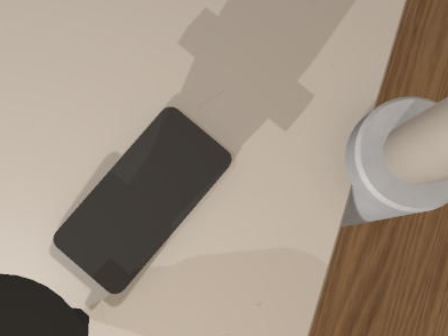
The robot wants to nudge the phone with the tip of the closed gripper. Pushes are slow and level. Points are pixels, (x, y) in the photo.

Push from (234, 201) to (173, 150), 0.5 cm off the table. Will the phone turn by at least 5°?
Yes.
